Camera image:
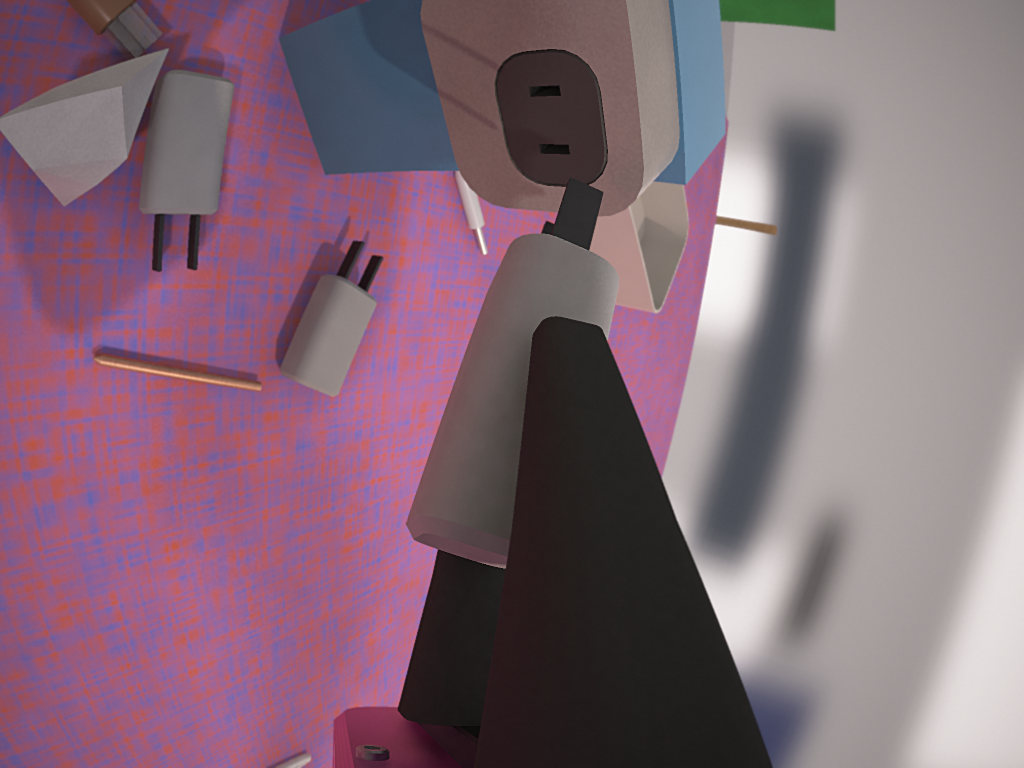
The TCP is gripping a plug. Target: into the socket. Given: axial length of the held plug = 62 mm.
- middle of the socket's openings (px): [549, 120]
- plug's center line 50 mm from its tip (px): [494, 469]
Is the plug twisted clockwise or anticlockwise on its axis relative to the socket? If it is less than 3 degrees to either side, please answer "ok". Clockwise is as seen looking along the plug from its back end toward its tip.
clockwise
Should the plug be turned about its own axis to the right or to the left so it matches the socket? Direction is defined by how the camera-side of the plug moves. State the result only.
left
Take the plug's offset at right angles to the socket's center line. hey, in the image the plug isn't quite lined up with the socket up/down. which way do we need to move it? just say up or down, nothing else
up
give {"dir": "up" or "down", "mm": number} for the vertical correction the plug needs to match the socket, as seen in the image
{"dir": "up", "mm": 16.4}
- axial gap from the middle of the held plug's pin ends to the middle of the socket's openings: 14.1 mm
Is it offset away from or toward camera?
Toward
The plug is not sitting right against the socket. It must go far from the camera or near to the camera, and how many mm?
Far from the camera, by 1.7 mm.
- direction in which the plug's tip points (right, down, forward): [0.27, -0.87, 0.41]
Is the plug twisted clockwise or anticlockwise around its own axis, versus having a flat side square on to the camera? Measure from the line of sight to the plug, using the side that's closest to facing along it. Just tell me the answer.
clockwise
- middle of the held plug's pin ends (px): [572, 207]
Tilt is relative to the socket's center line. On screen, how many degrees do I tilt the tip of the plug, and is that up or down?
22°, down
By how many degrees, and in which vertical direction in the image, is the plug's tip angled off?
22° up
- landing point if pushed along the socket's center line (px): [603, 180]
